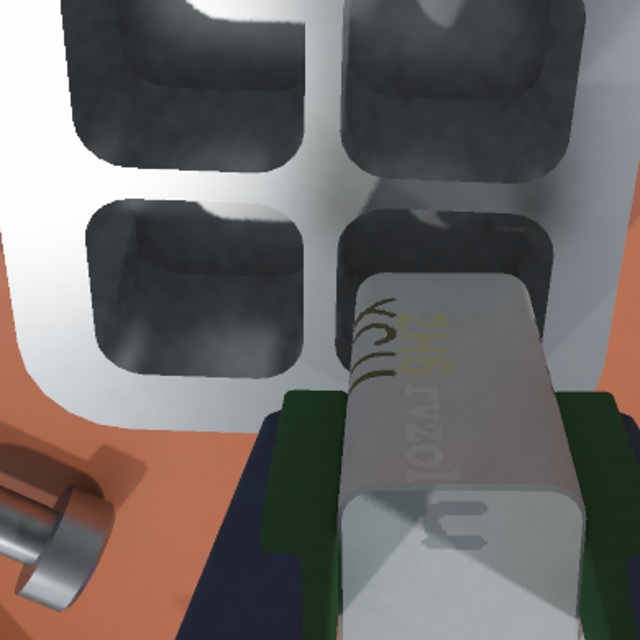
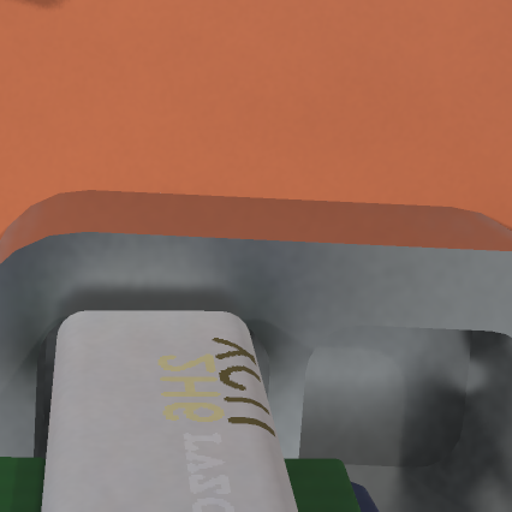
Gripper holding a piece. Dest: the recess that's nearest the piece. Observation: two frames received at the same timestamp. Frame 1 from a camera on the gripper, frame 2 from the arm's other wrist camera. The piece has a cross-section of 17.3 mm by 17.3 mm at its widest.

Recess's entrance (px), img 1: (441, 302)
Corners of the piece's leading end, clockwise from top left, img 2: (56, 308), (251, 309), (242, 478), (58, 478)
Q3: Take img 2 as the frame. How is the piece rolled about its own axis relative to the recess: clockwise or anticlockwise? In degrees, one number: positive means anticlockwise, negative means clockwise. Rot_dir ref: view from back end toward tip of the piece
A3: 2
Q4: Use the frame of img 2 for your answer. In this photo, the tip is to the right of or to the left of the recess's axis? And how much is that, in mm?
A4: 0 mm
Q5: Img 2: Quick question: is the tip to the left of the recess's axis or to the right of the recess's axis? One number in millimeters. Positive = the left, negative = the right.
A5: 0
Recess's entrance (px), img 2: (150, 427)
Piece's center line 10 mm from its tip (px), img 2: (156, 454)
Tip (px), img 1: (441, 348)
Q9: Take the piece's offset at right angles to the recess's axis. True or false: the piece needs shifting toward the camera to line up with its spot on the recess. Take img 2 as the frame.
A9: False
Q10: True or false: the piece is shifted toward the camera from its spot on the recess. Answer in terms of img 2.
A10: True
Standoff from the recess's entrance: 3 mm
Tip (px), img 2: (152, 396)
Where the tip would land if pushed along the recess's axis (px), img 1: (440, 333)
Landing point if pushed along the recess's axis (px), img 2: (151, 386)
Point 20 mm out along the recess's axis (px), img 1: (450, 439)
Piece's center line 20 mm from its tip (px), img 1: (450, 467)
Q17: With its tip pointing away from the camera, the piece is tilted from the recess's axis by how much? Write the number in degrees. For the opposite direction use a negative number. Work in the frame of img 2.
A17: -9
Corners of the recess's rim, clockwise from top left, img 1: (338, 206), (559, 215), (535, 388), (334, 381)
